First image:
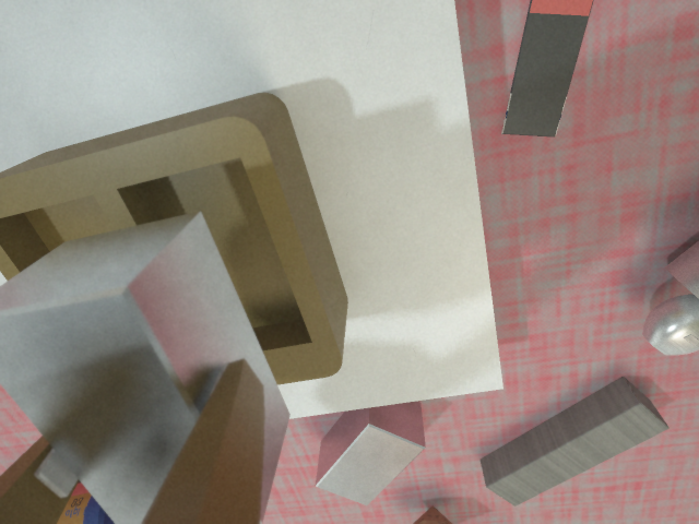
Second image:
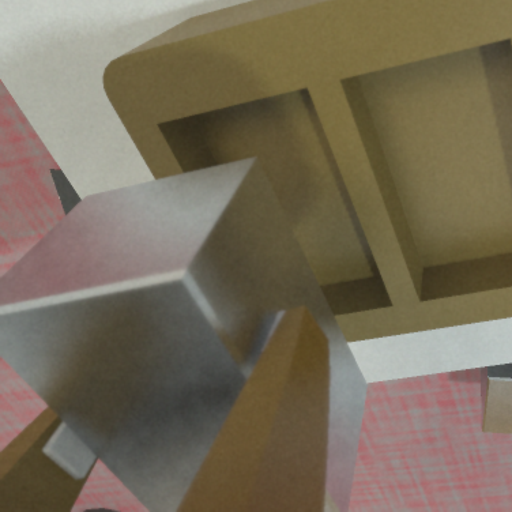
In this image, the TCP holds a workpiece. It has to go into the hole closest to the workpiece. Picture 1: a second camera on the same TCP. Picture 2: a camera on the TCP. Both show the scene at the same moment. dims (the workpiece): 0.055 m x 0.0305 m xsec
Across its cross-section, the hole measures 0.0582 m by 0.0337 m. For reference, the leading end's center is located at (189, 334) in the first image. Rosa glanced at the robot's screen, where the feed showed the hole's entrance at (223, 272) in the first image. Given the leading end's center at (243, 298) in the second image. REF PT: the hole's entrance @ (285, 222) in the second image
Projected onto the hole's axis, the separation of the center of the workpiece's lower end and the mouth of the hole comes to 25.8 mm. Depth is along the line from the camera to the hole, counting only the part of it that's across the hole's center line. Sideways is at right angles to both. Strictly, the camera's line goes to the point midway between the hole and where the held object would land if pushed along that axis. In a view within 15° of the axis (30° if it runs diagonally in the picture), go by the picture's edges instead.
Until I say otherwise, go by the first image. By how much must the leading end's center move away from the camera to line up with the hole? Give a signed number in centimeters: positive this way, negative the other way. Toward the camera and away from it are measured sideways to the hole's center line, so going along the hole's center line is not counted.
-0.04
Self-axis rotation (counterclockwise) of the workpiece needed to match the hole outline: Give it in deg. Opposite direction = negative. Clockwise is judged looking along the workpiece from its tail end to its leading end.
0
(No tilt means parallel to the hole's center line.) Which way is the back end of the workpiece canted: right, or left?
It's canted left.
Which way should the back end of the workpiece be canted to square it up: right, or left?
It should be canted right.
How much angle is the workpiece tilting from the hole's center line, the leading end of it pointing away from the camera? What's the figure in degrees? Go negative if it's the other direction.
0
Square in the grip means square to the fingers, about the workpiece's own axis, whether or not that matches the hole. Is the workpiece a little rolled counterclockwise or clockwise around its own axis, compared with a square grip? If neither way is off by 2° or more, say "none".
clockwise
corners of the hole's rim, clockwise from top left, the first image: (116, 188), (240, 157), (312, 342), (209, 359)
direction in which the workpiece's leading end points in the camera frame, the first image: [0.08, -0.48, 0.87]
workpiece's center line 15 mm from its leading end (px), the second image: (214, 362)
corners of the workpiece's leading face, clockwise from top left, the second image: (95, 196), (256, 159), (363, 380), (235, 400)
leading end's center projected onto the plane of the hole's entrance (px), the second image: (284, 221)
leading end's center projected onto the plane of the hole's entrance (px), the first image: (223, 274)
